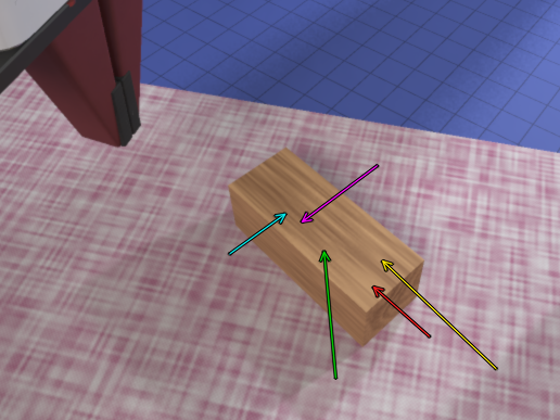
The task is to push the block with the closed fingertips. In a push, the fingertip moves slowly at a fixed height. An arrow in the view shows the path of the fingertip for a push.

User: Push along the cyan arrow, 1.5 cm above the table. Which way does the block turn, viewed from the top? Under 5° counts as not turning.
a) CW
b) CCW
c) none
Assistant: a
